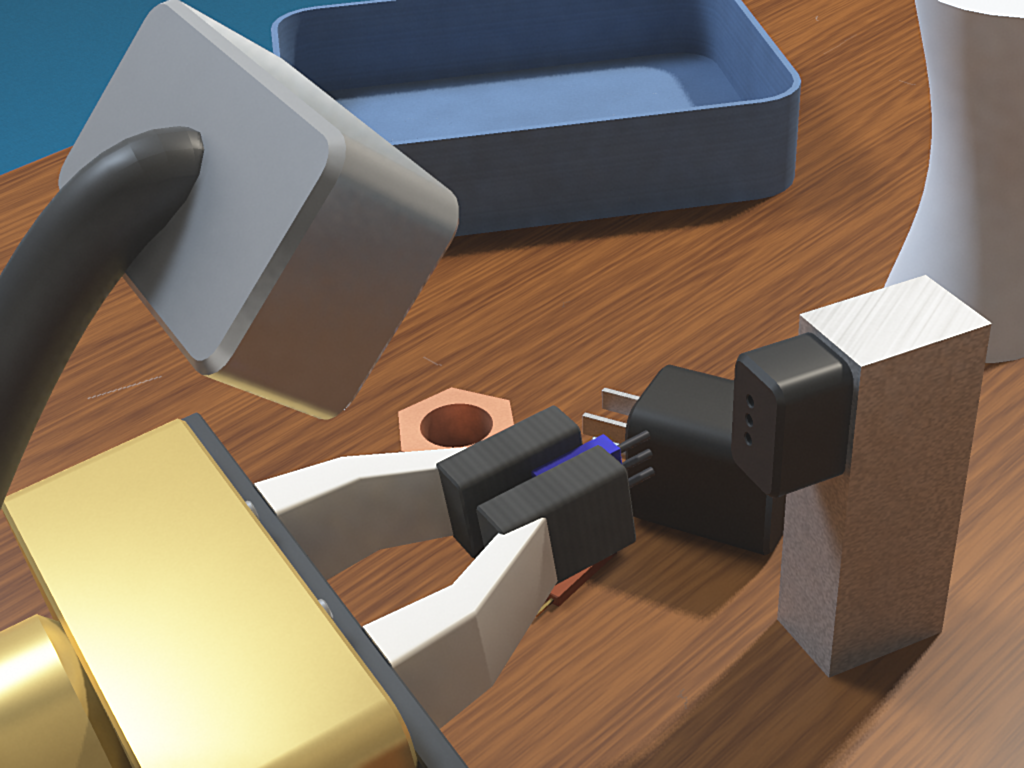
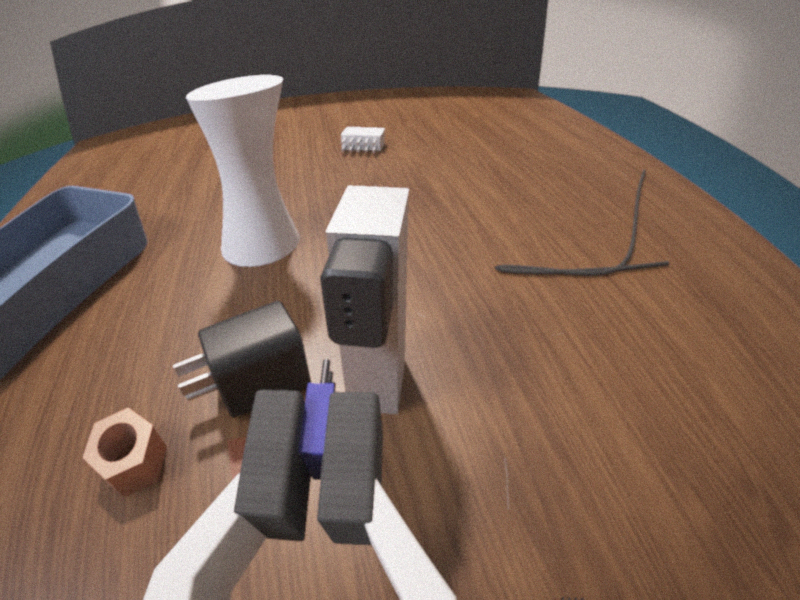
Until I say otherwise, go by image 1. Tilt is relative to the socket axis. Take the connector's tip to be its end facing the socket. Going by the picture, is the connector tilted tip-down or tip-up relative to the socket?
tip-up

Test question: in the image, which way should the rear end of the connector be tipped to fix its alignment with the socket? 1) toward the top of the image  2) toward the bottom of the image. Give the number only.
1

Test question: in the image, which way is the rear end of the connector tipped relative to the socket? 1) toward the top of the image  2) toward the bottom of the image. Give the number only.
2
